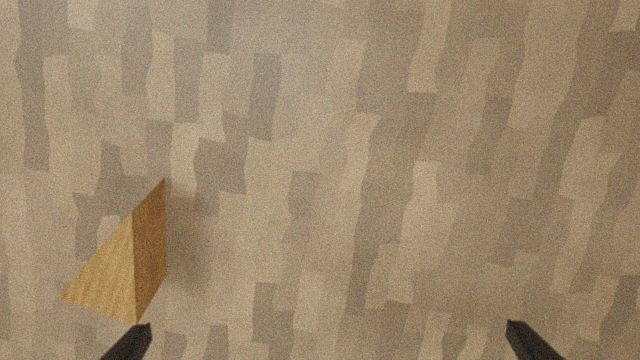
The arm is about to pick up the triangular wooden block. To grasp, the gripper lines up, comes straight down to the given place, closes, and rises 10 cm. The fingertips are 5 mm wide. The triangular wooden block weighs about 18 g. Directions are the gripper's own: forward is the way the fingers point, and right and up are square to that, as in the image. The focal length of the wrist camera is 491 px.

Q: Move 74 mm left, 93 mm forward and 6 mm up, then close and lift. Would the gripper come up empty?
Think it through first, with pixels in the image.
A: Open fingertips: (52, 189) and (261, 187)
Their height above the table: 4 mm
Way in: clear.
The fingers overlap it by 36 mm from their tips.
Width at the pads: 7 mm
Once gripped, the pads press on it about 20° from head-on.
Weight: about 18 g
Center of mass: (127, 255), 27 mm horizontally from the middle of where it's gripped
The pads can hold that.
Answer: No

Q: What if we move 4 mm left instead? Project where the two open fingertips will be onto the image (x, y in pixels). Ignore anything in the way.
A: (135, 330) and (488, 327)

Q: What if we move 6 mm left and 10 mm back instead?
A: (112, 356) and (493, 353)
